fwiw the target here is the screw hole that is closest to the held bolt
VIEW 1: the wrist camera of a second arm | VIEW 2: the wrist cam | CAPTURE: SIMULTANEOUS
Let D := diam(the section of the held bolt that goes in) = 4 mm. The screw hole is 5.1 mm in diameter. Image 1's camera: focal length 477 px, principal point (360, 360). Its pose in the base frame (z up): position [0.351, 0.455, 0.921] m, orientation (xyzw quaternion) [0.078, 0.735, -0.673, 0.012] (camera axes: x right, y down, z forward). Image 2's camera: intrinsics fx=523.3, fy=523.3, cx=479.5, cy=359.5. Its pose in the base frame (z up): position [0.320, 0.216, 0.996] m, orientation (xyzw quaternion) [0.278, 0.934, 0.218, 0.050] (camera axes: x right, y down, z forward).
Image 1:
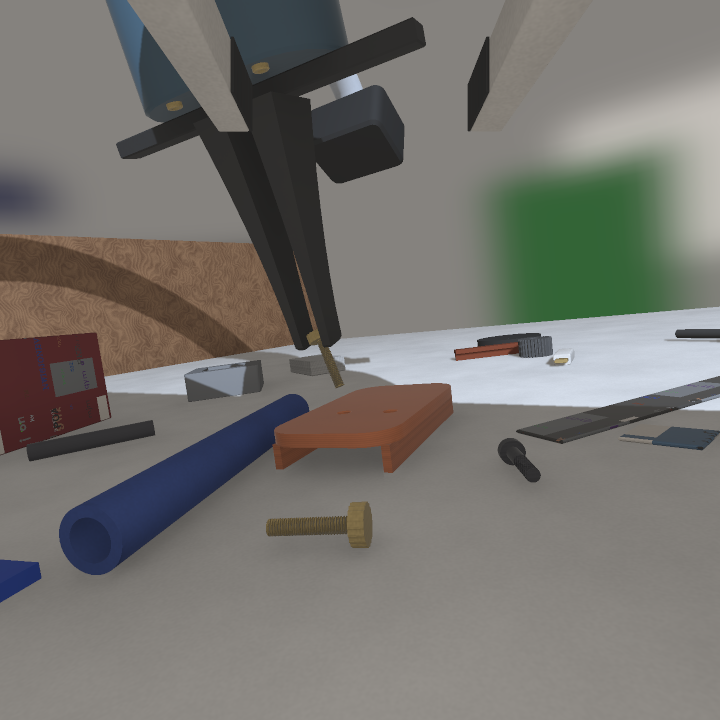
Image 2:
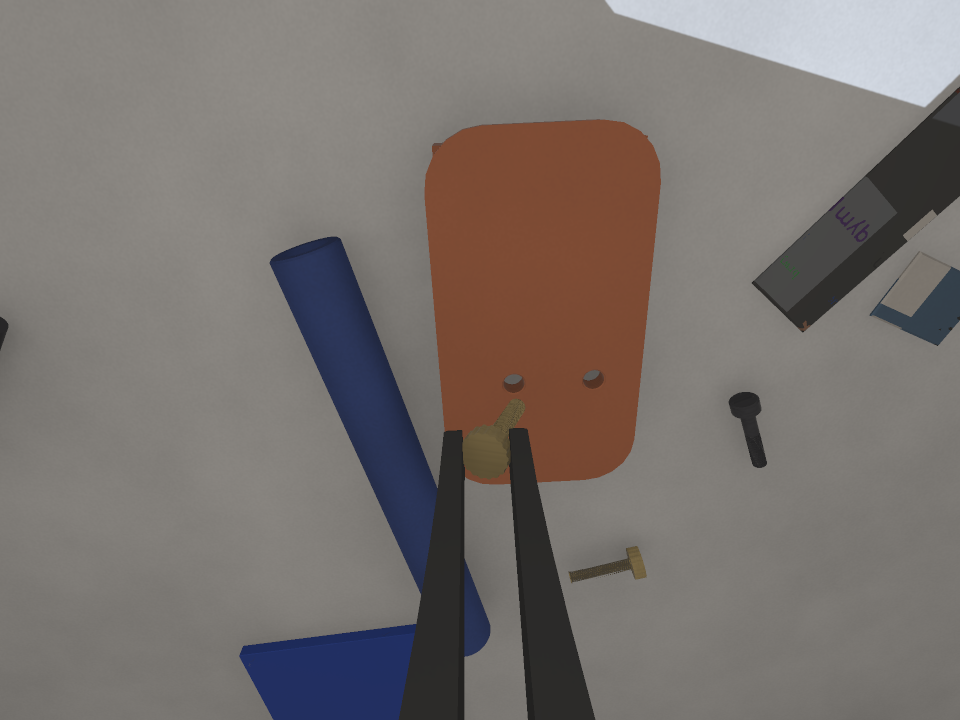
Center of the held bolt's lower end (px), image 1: (339, 386)
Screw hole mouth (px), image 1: (343, 412)
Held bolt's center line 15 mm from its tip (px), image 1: (325, 351)
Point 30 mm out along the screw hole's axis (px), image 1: (333, 335)
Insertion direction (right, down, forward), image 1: [0.12, 0.99, 0.09]
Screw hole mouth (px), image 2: (514, 384)
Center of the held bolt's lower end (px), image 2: (517, 406)
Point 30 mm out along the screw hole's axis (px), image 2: (527, 459)
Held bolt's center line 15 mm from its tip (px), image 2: (496, 436)
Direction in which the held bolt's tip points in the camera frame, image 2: [0.33, -0.32, 0.89]
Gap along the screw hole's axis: 10.3 mm
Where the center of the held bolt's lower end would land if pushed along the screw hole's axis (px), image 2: (513, 384)
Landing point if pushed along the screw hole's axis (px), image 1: (343, 412)
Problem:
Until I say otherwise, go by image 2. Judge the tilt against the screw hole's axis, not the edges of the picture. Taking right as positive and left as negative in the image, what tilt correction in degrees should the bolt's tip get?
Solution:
-19°
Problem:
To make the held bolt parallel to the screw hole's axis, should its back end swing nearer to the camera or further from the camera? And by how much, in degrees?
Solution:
10° further
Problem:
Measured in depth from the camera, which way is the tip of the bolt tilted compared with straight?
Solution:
Away from the camera
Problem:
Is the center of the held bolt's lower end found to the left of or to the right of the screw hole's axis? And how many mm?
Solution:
0.2 mm left
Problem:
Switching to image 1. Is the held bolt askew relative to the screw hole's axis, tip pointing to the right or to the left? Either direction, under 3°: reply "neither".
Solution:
Right
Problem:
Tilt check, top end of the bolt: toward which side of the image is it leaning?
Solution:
Left
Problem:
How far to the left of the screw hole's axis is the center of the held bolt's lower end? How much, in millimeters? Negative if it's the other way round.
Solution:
0.2
